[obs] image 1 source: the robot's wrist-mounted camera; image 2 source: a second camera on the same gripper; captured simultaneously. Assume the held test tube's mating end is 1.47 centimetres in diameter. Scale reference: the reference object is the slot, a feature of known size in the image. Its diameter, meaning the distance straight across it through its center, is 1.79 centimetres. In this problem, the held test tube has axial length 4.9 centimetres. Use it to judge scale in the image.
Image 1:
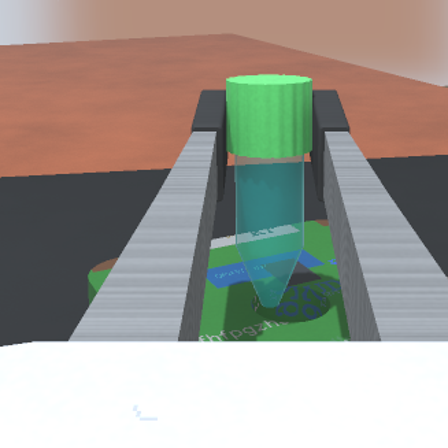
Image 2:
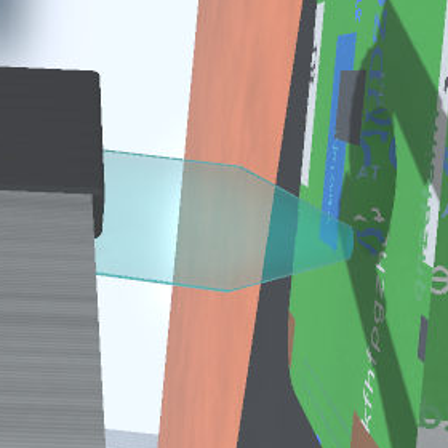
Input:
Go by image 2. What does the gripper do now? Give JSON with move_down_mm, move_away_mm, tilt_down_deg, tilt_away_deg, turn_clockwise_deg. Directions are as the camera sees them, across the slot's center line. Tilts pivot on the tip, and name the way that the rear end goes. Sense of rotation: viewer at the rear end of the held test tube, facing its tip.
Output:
{"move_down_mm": -7.4, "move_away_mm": 2.4, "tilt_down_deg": 2, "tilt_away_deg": -2, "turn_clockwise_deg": 0}
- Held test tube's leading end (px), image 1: [270, 304]
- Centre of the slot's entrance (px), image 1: [290, 303]
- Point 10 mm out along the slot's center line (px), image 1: [290, 260]
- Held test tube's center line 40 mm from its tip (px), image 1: [269, 121]
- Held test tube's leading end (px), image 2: [350, 243]
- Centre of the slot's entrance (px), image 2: [373, 181]
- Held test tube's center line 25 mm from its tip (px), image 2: [133, 215]
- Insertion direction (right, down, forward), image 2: [0.99, 0.09, -0.06]
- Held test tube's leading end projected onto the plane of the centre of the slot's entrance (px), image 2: [375, 245]
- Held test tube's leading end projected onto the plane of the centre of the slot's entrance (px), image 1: [270, 316]
